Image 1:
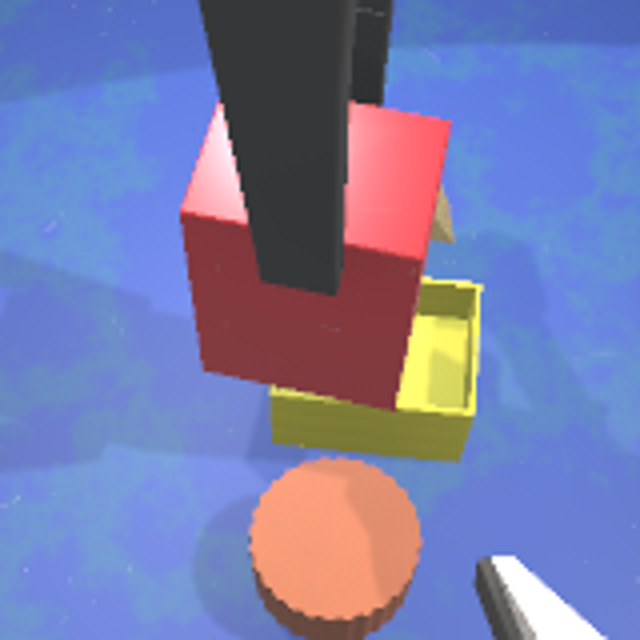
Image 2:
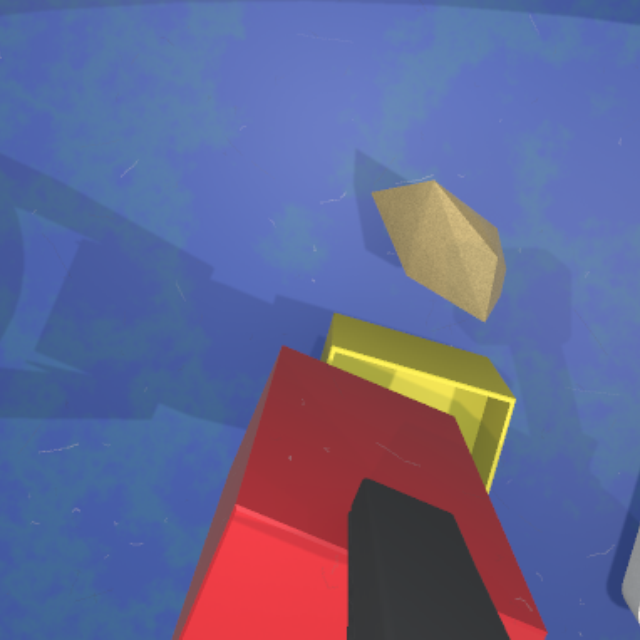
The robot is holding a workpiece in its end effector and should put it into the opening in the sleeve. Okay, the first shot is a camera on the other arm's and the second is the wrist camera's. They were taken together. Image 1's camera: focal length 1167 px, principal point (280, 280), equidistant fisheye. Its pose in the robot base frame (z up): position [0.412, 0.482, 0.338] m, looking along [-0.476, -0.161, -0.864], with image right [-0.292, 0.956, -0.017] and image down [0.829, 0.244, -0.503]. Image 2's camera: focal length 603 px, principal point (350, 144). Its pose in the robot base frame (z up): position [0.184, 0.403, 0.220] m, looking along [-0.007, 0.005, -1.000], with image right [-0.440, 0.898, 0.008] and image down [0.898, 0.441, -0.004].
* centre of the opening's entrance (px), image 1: (378, 337)
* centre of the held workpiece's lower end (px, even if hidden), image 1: (313, 330)
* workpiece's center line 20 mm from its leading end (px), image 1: (315, 296)
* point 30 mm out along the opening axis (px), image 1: (385, 286)
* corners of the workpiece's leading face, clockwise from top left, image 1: (239, 256), (418, 292), (393, 410), (205, 370)
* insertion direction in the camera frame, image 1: [0.02, 0.50, 0.86]
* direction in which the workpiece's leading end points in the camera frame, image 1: [0.01, 0.51, 0.86]
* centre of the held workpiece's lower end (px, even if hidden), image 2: (342, 442)
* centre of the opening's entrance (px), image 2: (404, 441)
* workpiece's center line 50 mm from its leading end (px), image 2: (343, 557)
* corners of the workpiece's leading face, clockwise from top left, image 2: (283, 346), (451, 416), (401, 538), (232, 469)
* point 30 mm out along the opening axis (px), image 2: (415, 499)
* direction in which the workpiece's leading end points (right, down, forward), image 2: [-0.02, 0.01, 1.00]
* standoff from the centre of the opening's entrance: 0.56 cm
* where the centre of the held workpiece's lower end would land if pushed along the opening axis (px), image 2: (342, 433)
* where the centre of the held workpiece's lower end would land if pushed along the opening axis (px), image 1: (313, 339)
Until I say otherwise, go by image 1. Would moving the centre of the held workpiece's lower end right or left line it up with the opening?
right
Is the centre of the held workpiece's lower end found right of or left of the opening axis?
left
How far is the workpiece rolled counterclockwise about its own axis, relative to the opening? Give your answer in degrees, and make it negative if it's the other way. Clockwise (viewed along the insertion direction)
-6
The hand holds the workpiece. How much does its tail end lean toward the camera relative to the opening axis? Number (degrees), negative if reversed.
0
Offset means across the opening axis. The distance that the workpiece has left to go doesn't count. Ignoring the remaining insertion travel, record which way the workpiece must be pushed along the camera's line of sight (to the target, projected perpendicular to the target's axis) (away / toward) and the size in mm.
Away, 2.3 mm
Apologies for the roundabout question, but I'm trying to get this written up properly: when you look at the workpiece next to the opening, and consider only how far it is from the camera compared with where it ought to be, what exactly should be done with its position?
Move it farther from the camera
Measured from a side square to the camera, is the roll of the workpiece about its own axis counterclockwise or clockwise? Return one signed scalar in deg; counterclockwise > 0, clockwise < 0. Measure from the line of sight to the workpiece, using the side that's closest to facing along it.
-11
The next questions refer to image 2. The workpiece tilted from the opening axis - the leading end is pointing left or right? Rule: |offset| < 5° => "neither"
neither
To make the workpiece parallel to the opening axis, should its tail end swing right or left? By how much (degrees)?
left, 1°
